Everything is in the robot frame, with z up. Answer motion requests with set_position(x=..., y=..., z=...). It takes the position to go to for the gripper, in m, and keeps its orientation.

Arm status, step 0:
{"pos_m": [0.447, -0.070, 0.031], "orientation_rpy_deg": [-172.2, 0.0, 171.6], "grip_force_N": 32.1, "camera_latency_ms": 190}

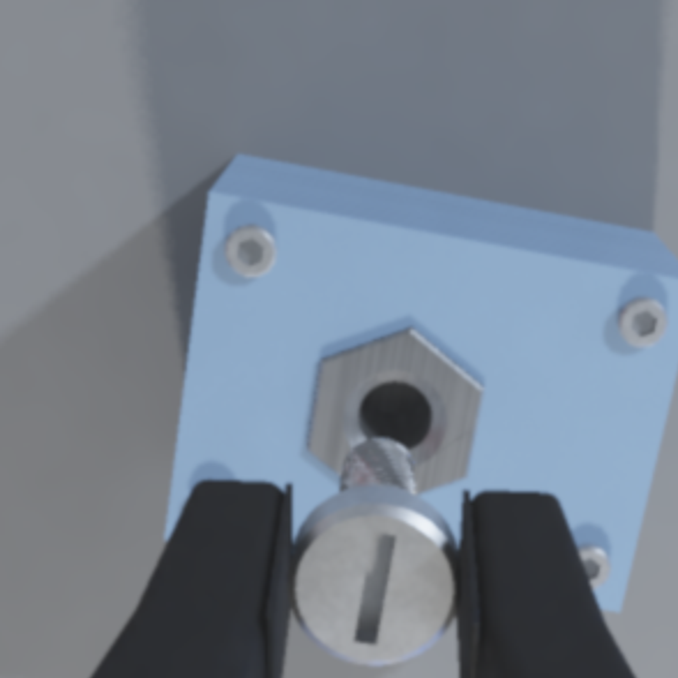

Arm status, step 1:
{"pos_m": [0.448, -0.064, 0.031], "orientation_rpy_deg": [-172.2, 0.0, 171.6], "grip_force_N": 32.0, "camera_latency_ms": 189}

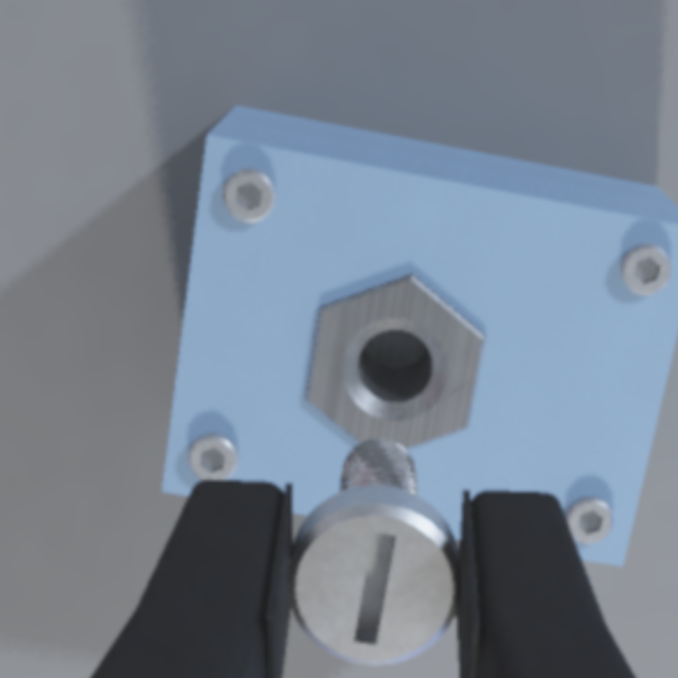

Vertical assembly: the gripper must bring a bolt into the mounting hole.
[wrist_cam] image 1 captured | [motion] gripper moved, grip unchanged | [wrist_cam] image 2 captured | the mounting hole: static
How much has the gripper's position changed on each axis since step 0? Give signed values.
[0.001, 0.006, 0.000]

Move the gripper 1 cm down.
set_position(x=0.448, y=-0.064, z=0.021)
